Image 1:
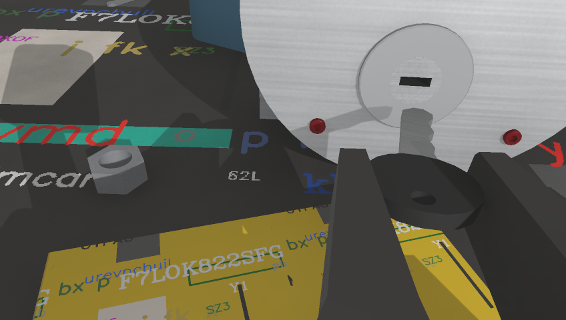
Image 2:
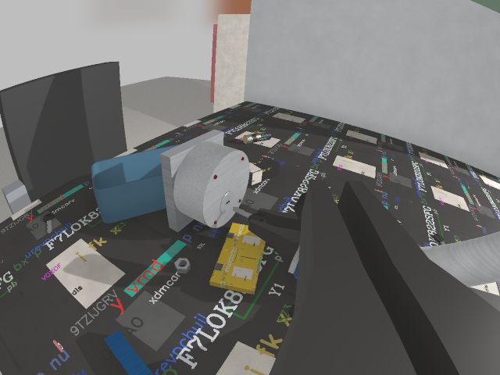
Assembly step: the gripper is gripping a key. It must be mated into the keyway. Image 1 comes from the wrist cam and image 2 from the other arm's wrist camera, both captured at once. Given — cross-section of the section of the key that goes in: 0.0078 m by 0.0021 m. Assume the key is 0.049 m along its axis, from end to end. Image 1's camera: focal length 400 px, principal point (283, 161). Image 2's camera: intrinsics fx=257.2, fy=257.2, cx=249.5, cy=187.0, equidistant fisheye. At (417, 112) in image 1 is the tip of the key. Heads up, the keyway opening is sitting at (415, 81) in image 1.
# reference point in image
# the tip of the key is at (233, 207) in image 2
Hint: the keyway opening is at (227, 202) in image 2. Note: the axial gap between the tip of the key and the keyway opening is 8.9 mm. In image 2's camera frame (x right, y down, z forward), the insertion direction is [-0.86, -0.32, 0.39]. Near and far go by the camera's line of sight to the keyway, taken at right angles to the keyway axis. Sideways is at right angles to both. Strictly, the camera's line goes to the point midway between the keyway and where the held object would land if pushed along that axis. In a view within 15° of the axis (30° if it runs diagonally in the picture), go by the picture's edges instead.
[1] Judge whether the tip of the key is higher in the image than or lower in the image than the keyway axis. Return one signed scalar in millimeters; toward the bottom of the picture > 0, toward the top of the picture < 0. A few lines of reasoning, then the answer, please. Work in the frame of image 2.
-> Tip at (233, 207), keyway at (227, 202)
Gap along the axis ≈ 8.9 mm
Pushed straight in, it lands at (227, 205)
Its miss has a component of 2.8 px toward the bottom of the picture
Scale that way ≈ 0.79 px/mm
Offset = 2.8 / 0.79 = 3.5 mm
Final answer: +3.5
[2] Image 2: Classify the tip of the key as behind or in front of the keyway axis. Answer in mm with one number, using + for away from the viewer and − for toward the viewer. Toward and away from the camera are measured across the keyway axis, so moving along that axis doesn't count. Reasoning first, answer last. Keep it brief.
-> Image 2: tip at (233, 207), keyway at (227, 202)
Image 1: tip at (417, 112), keyway at (415, 81)
Let g be the gap along the axis, d the offset away from image 2's camera, and s the offset downward in image 2
s ≈ 3.5 mm
In image 2 it looks 9.2 mm out along the axis: 0.9 g + 0.44 d = 9.2
In image 1 it looks 7.3 mm out along the axis: 0.47 g + 0.85 d + 0.23 s = 7.3
Solving: g = 8.9 mm, d = 2.7 mm
Final answer: +2.7
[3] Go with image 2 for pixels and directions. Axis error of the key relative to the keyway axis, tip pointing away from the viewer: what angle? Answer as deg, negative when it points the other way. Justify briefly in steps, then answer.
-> If it were straight, the key would be seen about 65° from end-on
It's seen about 50° from end-on
Its rear end leans 65 - 50 = 15° toward the viewer, so its tip points away from the viewer
Final answer: +15
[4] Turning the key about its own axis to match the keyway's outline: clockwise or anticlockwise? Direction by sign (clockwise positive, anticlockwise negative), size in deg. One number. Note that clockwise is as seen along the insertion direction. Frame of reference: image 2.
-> -1
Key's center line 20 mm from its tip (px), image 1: (418, 143)
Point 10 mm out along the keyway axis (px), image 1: (423, 98)
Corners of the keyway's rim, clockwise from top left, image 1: (400, 76), (432, 78), (429, 86), (398, 85)
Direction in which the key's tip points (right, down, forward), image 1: [0.27, -0.44, 0.85]
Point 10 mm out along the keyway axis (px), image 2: (234, 205)
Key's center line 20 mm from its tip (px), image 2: (245, 213)
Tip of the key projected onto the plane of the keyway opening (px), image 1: (410, 96)
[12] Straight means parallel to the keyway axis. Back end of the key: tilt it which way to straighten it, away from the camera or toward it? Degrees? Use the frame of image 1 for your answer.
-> Away from the camera, 14°
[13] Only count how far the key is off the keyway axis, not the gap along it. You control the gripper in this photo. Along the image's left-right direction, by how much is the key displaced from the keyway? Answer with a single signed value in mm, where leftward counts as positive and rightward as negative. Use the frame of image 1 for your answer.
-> +2.6 mm
